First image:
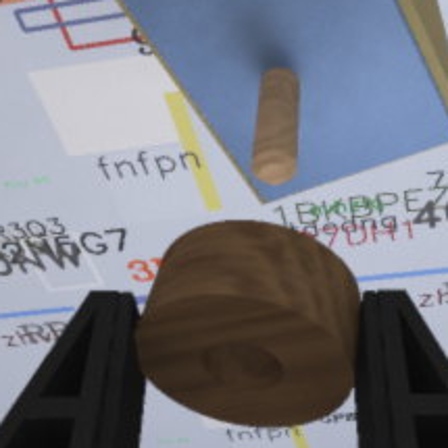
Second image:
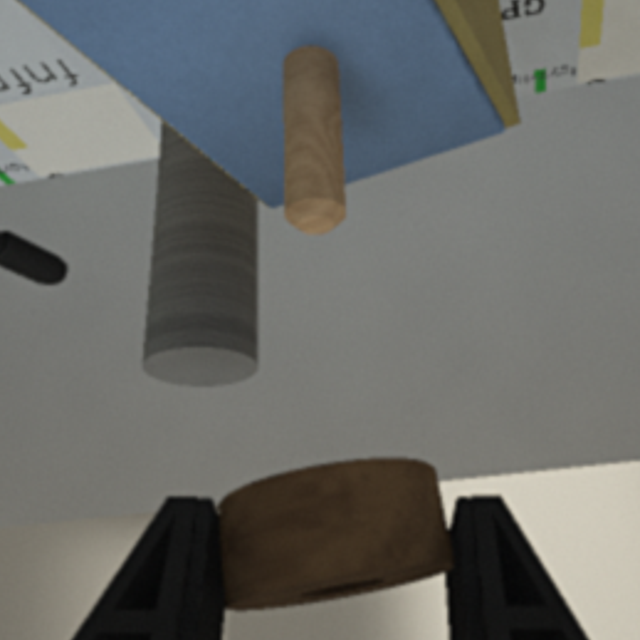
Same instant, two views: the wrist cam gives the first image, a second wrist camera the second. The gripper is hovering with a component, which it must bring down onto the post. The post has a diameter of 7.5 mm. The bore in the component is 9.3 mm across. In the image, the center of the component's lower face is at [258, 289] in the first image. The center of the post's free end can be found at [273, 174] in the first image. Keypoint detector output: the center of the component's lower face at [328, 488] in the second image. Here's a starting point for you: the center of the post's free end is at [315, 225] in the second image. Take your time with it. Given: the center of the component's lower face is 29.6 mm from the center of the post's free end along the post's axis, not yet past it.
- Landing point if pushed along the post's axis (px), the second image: [320, 258]
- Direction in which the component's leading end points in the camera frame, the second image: [-0.17, -0.88, 0.43]
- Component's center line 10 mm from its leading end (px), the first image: [243, 361]

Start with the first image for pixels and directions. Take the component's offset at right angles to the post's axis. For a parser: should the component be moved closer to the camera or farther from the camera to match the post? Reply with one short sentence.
It should be moved farther from the camera.

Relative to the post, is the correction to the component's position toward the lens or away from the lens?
Away from the lens
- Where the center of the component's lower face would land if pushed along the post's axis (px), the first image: [272, 134]
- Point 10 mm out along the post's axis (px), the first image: [269, 219]
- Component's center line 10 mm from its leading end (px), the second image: [341, 581]
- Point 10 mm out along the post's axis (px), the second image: [318, 300]

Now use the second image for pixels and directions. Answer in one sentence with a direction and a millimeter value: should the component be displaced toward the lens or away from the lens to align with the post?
It should be displaced 8.4 mm toward the lens.

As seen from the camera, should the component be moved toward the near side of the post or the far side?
near

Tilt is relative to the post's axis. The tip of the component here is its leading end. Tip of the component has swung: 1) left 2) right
1
